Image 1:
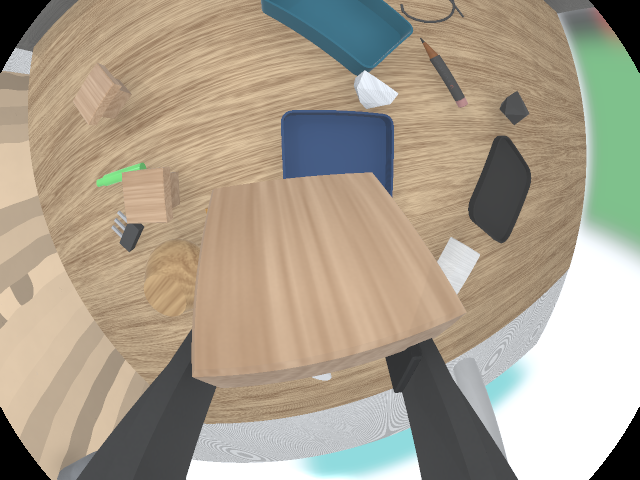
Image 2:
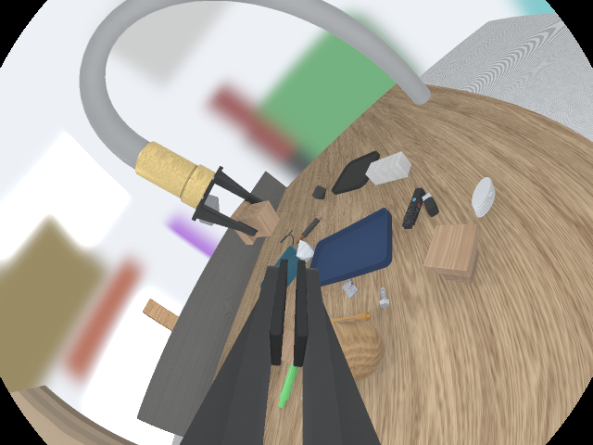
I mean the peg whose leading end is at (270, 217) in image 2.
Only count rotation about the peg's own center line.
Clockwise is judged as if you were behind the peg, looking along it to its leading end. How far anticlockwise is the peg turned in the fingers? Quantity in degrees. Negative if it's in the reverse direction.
16

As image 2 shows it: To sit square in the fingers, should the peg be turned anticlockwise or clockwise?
anticlockwise

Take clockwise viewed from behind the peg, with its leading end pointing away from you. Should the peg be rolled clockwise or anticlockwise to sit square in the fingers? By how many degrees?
clockwise, 16 deg

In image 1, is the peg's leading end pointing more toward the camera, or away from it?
away
